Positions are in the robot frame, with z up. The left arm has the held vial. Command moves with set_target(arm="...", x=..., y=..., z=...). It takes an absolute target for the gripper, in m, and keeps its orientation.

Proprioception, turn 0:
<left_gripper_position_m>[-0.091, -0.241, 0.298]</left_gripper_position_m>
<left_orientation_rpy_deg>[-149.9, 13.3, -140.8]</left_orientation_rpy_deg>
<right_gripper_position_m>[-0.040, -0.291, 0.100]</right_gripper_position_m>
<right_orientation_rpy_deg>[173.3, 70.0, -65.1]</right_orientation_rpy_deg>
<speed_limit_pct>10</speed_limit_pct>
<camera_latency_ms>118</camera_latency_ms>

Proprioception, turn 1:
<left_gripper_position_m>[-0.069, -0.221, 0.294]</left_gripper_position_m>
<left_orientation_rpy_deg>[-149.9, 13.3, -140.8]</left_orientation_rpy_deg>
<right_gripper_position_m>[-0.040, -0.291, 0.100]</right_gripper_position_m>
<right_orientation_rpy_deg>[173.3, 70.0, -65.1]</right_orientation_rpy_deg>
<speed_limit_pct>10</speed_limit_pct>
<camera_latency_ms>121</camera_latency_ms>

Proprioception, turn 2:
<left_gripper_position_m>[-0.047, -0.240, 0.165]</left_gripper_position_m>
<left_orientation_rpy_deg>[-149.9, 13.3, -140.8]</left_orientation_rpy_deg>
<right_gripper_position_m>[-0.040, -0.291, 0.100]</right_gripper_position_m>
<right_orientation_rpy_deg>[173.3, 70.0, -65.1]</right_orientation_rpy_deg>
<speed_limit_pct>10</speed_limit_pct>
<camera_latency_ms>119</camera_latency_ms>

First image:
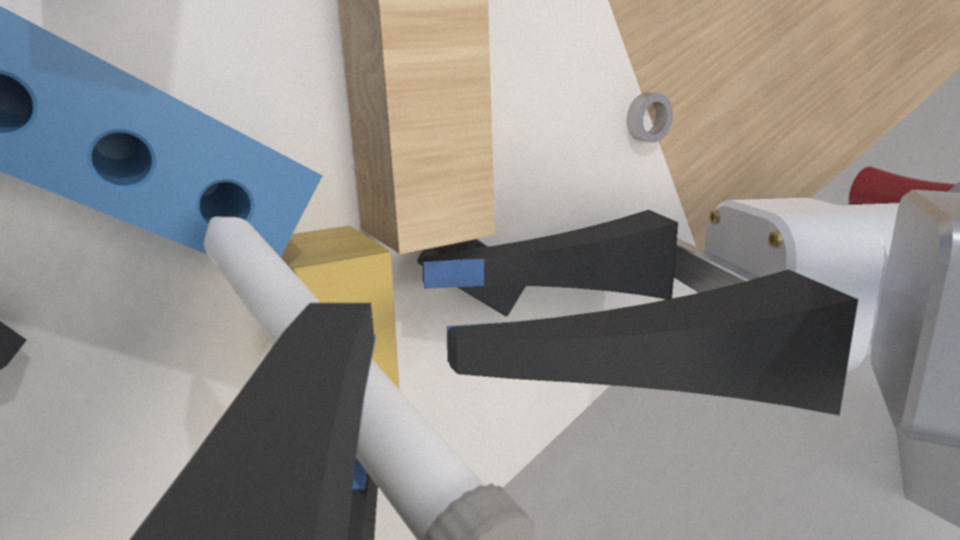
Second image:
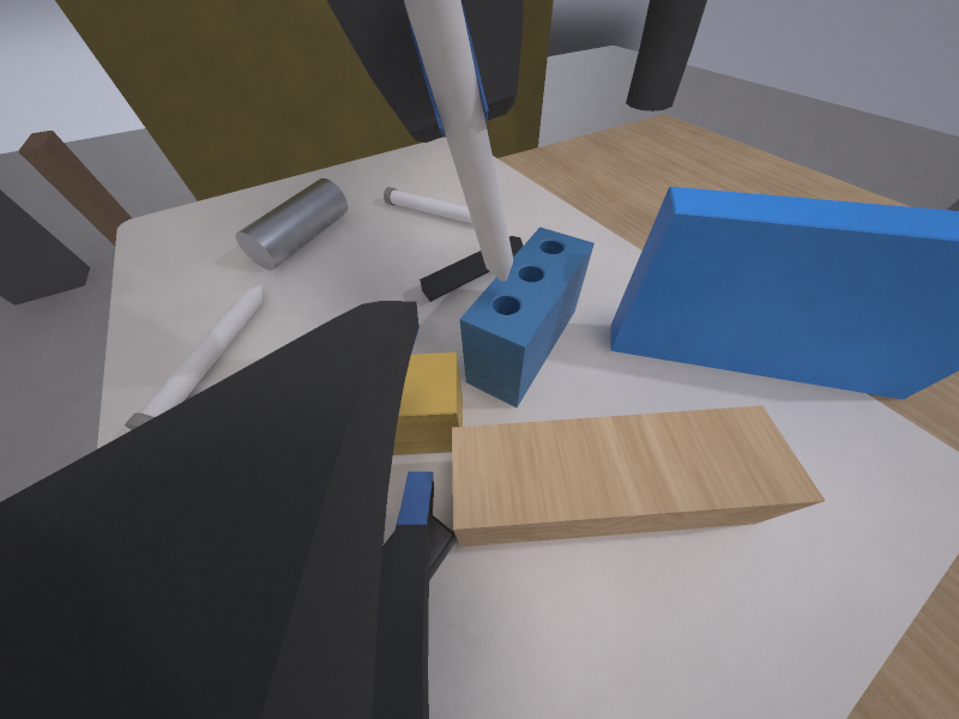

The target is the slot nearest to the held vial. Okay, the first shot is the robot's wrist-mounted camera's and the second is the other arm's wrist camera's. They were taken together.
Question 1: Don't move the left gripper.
set_target(arm="left", x=-0.047, y=-0.240, z=0.165)
